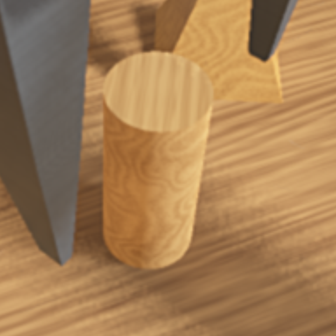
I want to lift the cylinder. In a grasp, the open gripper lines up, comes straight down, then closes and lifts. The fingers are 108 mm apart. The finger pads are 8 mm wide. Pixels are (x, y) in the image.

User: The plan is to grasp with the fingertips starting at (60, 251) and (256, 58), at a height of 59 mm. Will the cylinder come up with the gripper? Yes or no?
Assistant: Yes
